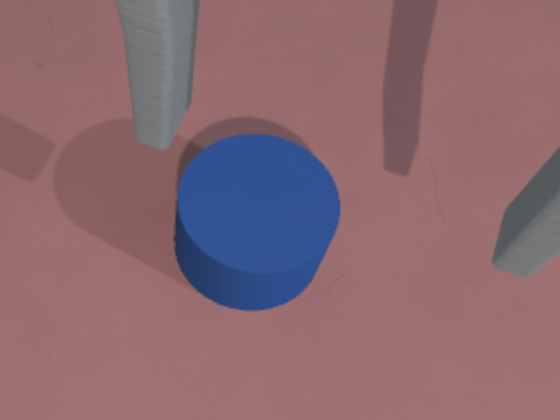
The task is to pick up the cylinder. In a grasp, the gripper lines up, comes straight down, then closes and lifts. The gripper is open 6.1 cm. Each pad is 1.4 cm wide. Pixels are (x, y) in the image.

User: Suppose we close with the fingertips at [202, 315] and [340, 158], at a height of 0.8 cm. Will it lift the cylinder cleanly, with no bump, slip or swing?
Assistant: Yes
